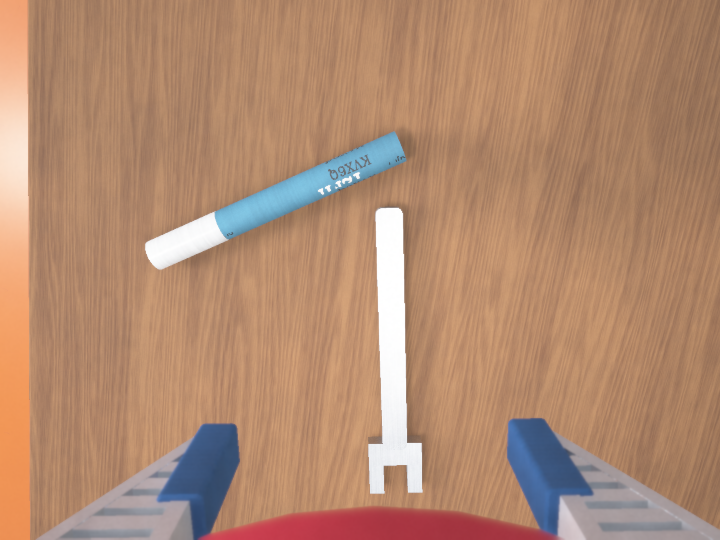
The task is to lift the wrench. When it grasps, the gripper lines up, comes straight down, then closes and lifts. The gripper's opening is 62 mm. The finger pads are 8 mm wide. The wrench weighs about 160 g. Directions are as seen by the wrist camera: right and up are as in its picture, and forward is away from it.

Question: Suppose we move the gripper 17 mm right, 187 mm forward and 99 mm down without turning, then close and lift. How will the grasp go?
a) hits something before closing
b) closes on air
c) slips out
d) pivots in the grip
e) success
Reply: b

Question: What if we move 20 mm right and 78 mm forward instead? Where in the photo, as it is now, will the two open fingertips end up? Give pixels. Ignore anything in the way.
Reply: (338, 376) and (502, 373)

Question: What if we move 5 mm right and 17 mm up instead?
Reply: (260, 369) and (528, 364)

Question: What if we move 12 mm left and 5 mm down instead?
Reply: (188, 463) and (455, 459)

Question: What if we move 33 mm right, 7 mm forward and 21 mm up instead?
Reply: (380, 348) and (636, 343)

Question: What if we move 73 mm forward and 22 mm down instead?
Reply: (284, 438) and (451, 436)

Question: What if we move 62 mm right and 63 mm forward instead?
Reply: (456, 385) and (635, 382)

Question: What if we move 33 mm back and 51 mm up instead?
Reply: (195, 208) and (560, 200)
